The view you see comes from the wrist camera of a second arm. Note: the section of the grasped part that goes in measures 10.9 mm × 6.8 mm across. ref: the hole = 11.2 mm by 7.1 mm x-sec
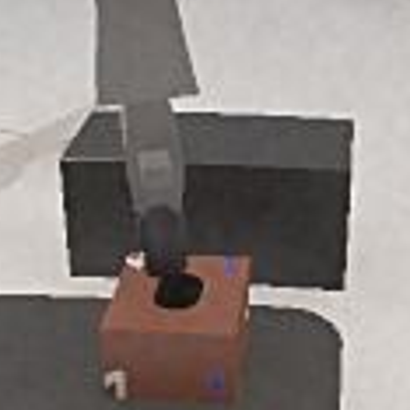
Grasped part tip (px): (165, 263)
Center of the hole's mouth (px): (178, 291)
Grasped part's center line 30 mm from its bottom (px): (143, 74)
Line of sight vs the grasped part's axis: 66°
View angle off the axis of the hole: 60°
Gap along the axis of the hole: 2.7 mm
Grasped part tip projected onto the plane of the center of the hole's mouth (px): (165, 279)

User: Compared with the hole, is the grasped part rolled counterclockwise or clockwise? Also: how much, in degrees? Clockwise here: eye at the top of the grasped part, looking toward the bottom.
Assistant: Counterclockwise, 13°

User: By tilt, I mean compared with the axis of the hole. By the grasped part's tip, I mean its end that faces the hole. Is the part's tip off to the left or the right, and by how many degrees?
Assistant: The right, 4°

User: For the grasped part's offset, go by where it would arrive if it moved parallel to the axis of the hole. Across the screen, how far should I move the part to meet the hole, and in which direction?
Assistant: 1.9 mm to the right

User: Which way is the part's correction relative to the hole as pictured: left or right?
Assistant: Right

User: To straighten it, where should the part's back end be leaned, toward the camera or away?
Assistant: It should be leaned toward the camera.

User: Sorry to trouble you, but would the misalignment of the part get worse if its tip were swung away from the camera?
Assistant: No
